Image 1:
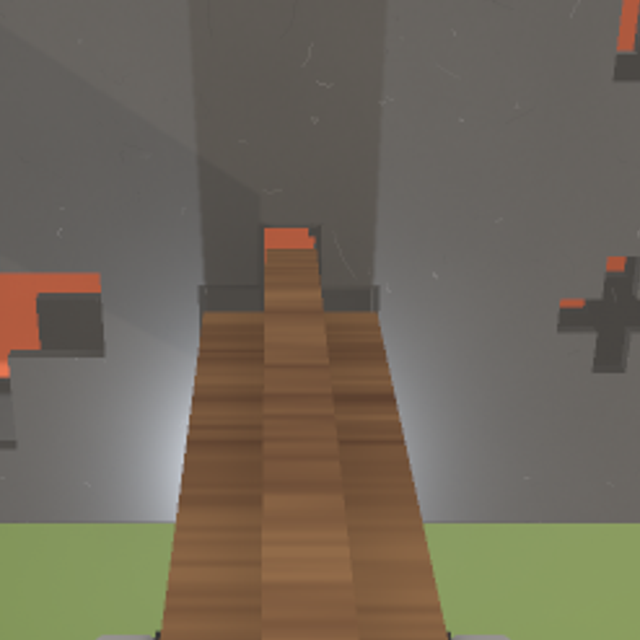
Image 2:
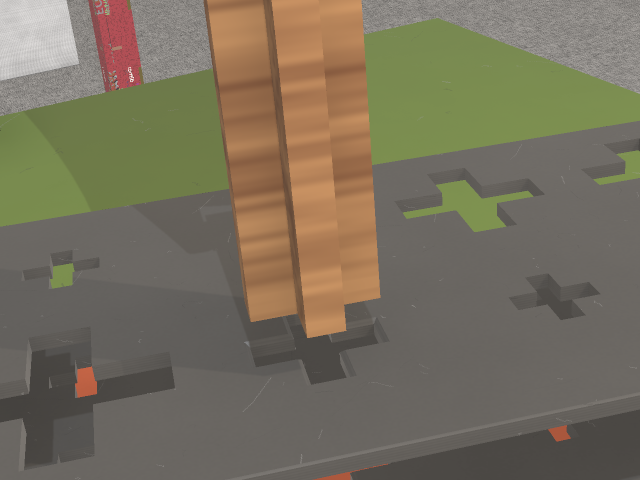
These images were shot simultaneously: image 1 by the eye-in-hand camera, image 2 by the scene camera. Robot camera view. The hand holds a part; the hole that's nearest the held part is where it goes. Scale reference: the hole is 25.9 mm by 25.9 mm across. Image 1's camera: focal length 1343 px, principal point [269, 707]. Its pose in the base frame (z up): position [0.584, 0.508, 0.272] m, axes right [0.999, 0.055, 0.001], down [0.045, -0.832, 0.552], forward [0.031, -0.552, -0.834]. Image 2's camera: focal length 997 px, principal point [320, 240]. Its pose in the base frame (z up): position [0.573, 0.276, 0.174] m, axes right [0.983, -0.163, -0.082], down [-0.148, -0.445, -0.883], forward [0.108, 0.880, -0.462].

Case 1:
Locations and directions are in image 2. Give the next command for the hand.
It's lined up and straight, so push it straight in.

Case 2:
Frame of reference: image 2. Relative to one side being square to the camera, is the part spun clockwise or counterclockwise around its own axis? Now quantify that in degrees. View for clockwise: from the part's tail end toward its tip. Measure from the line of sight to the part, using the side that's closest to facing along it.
Counterclockwise, 9.2 degrees

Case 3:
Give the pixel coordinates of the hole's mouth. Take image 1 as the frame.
[288, 316]

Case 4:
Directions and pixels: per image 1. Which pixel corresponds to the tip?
[290, 336]

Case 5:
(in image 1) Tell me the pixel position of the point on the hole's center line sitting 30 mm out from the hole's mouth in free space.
[291, 383]

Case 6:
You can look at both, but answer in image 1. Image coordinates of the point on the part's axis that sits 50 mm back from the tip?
[295, 472]

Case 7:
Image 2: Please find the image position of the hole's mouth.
[316, 341]

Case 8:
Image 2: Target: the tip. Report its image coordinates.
[312, 300]

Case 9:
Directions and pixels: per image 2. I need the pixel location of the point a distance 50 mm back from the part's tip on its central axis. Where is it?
[287, 53]

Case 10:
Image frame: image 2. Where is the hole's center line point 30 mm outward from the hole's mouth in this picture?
[302, 207]

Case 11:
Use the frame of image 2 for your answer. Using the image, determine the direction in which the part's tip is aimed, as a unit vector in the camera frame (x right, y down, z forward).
[0.08, 0.88, 0.46]

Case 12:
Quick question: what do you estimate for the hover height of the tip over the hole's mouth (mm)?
9.7 mm

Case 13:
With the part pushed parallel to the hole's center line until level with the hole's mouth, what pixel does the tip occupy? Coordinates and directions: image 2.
[316, 341]

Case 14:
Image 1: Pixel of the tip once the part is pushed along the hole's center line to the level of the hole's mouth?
[289, 316]
